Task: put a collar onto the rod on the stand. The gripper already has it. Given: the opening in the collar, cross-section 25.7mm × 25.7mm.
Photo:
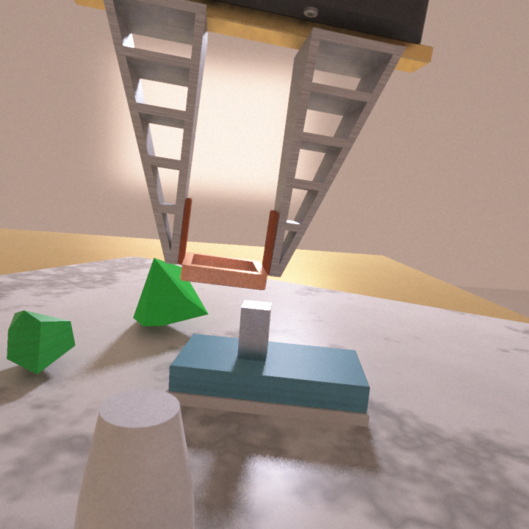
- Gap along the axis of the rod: 18.9 mm
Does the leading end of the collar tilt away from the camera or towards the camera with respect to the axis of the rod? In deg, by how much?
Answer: 0°
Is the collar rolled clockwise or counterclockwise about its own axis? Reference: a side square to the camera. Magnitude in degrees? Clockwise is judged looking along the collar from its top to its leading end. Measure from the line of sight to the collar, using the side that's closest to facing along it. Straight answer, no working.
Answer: 3° counterclockwise
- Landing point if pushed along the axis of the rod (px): (219, 321)
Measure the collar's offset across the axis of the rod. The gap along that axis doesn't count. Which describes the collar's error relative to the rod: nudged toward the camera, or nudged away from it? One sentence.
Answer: It's nudged toward the camera.
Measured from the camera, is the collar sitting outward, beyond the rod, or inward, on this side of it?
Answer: Inward
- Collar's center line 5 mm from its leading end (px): (224, 265)
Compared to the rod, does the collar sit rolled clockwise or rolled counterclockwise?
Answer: Counterclockwise
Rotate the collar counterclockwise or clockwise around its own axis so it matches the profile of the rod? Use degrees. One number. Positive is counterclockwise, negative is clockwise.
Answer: -11
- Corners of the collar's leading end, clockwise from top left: (185, 265), (257, 274), (265, 290), (179, 280)
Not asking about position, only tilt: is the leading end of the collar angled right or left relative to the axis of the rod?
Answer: Left
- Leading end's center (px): (222, 277)
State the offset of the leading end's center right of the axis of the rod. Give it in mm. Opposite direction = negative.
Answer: -16.2
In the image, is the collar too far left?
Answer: Yes
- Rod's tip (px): (256, 304)
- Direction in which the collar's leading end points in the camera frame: [-0.15, 0.98, 0.15]
